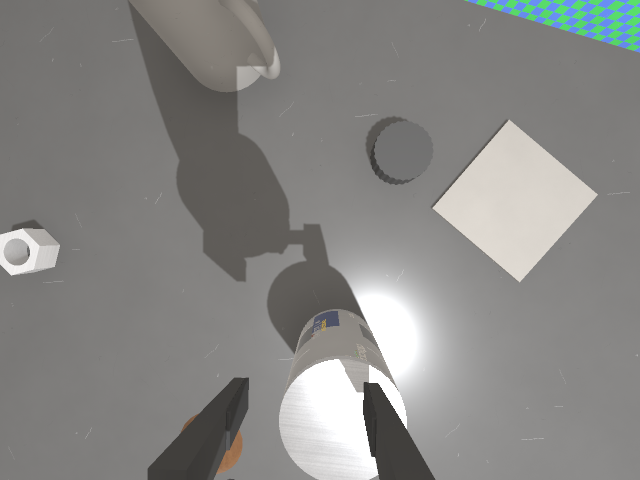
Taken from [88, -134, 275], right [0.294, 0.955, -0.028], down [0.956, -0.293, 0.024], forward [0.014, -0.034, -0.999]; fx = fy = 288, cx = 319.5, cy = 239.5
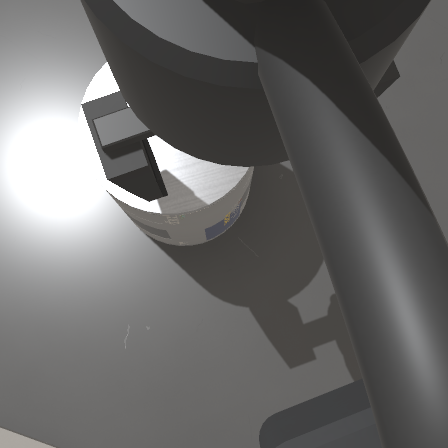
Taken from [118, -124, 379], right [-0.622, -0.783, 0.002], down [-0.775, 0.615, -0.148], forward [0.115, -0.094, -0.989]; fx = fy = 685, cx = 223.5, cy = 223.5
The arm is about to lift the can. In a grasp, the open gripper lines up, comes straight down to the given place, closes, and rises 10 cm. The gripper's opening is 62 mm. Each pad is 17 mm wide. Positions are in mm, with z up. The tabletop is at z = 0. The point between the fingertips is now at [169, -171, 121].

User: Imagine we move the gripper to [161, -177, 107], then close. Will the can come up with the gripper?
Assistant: No

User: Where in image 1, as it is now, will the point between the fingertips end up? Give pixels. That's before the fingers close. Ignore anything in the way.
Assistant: [294, 372]

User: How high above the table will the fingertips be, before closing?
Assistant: 107 mm
